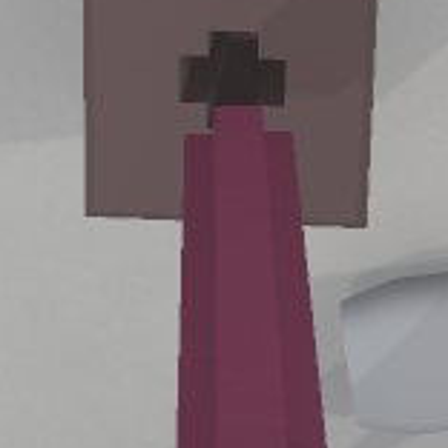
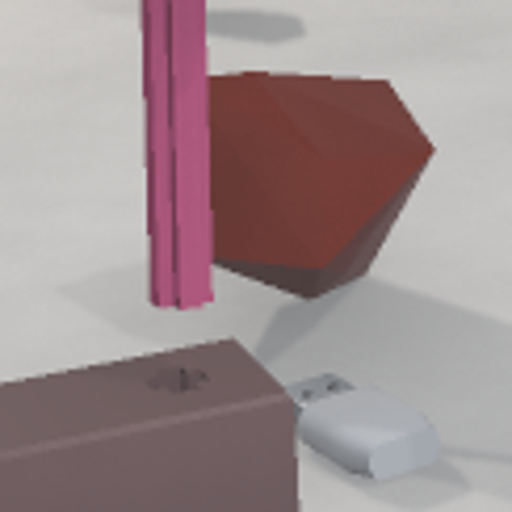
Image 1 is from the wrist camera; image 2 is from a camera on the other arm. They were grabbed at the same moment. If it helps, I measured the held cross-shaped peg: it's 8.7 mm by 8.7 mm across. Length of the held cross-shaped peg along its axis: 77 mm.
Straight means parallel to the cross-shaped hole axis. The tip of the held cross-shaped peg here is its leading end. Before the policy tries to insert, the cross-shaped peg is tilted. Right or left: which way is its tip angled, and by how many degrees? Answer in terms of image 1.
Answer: Left, 6.1 degrees

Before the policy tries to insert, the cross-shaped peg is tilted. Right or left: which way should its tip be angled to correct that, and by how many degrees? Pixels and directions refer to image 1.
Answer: Right, 6.1 degrees

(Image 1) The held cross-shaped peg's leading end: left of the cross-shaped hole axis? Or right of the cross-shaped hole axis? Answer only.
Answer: right

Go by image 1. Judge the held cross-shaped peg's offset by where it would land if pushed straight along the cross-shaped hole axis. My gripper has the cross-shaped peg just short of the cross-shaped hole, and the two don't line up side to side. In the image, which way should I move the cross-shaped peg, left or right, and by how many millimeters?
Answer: Left, 2 mm

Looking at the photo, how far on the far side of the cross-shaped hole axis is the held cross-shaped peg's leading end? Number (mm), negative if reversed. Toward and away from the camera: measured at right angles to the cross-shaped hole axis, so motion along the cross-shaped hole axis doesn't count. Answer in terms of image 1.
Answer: +2

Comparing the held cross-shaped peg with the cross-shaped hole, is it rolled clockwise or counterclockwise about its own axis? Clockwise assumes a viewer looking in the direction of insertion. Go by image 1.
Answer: counterclockwise

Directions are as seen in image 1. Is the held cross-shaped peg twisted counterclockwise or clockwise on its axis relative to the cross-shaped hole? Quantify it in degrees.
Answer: 2.7° counterclockwise

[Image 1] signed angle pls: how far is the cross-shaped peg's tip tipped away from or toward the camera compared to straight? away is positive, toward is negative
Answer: -2.8°

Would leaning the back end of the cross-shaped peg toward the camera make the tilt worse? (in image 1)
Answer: No

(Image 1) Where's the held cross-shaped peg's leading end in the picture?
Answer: (239, 154)

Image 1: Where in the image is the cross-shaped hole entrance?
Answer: (232, 81)

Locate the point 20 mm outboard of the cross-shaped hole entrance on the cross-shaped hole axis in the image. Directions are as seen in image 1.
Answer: (211, 169)

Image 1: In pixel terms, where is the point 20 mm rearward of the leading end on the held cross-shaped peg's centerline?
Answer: (244, 278)

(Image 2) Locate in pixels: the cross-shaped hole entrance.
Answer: (176, 379)

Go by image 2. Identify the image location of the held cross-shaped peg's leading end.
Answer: (181, 302)

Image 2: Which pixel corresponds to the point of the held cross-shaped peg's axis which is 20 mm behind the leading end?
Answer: (178, 173)

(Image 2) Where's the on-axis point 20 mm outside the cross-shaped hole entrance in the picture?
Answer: (168, 256)

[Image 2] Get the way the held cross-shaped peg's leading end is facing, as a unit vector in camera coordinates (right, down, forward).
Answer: [0.01, 0.98, 0.18]

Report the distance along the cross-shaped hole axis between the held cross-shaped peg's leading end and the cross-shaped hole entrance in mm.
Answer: 12 mm

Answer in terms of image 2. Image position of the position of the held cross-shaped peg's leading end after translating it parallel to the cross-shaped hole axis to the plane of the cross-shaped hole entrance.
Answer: (186, 373)

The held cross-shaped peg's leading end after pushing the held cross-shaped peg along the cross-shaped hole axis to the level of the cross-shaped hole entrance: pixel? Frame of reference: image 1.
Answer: (250, 103)

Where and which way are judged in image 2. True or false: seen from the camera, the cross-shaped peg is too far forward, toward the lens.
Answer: False

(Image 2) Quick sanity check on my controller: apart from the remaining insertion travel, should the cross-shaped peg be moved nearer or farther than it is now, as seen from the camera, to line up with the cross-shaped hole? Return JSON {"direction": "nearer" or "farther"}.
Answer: {"direction": "nearer"}
